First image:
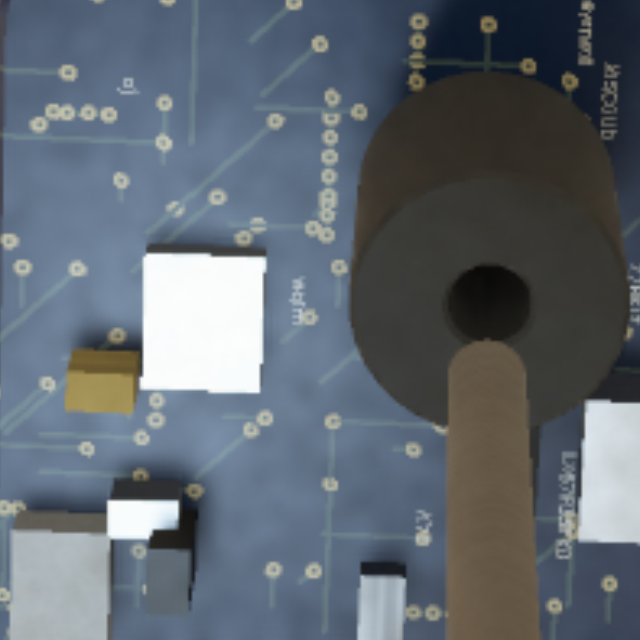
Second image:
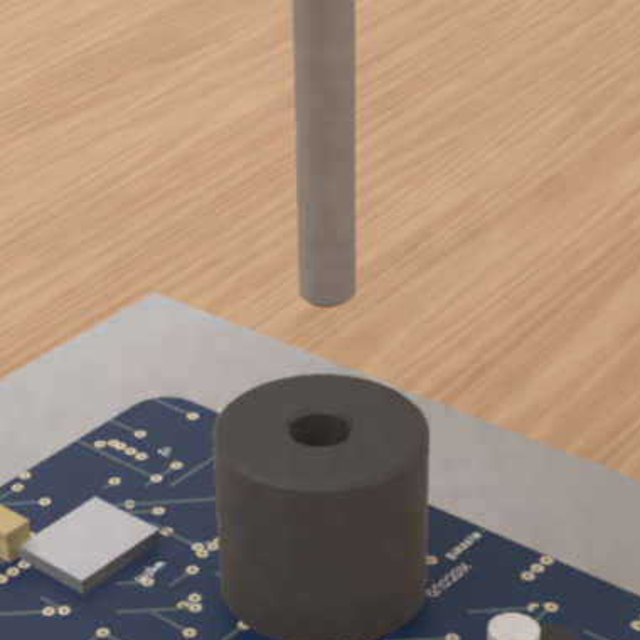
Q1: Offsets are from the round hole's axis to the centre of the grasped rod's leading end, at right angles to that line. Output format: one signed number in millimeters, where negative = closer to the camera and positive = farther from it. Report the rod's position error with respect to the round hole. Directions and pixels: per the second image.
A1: 1.7
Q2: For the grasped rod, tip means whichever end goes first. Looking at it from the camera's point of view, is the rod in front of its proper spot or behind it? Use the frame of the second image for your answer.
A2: behind
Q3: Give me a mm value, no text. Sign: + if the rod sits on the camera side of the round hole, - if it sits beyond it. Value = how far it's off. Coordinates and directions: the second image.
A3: -1.7
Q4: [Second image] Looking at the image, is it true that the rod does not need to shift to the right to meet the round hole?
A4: Yes
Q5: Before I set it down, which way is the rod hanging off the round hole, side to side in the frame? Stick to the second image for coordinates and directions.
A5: Right
